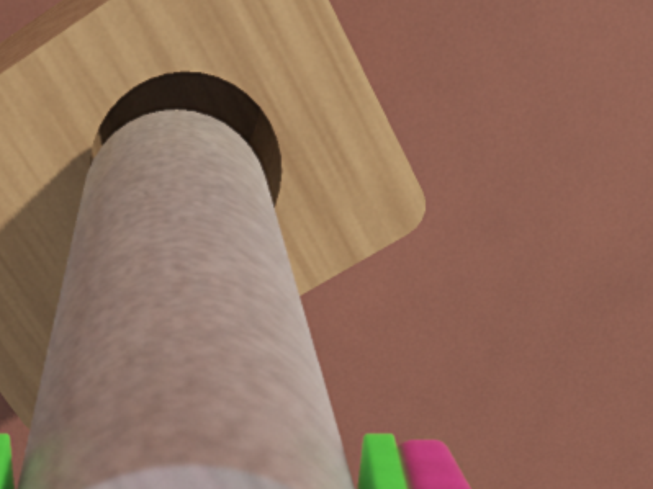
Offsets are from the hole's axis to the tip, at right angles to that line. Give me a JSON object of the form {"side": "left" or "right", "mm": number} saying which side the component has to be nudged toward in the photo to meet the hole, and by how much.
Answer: {"side": "right", "mm": 1.5}

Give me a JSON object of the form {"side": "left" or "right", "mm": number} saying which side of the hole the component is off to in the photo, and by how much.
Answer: {"side": "left", "mm": 1.5}

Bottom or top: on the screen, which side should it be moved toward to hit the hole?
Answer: top
